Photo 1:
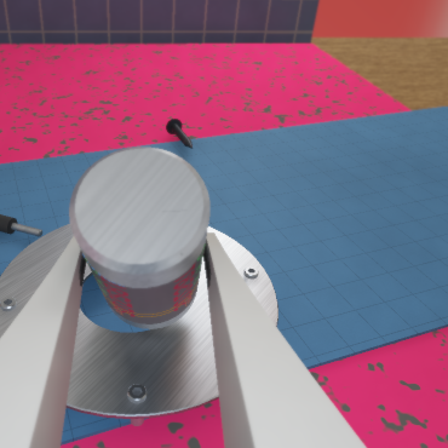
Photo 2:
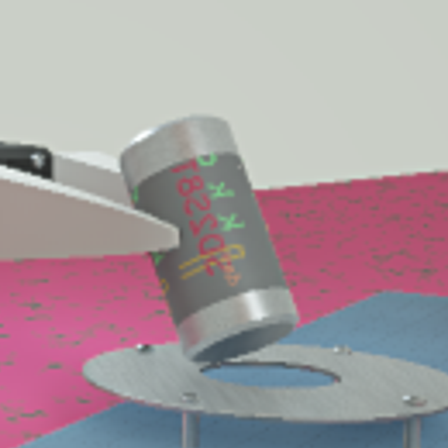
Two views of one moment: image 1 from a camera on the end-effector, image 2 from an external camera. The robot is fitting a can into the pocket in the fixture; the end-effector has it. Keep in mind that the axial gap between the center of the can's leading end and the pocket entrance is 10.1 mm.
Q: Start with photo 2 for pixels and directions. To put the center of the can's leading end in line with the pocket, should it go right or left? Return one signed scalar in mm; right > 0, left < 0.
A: 9
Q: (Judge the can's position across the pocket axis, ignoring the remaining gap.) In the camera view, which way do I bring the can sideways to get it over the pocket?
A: To the right
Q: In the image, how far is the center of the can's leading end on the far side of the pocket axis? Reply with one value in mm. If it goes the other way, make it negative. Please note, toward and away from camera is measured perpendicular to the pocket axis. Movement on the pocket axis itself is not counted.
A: -4
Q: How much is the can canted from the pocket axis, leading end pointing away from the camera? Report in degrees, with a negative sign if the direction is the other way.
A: -23
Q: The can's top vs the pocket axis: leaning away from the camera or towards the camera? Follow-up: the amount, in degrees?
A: away, 23°
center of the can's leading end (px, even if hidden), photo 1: [150, 282]
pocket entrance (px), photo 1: [130, 293]
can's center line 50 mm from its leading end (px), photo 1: [143, 235]
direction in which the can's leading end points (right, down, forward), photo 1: [0.03, 0.41, 0.91]
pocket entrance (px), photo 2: [270, 374]
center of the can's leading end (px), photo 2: [243, 343]
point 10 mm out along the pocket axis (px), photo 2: [272, 343]
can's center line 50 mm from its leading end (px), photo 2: [193, 201]
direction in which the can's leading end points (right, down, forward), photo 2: [0.29, 0.92, -0.25]
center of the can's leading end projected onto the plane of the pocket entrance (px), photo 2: [242, 374]
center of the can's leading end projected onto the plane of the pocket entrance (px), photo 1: [150, 300]
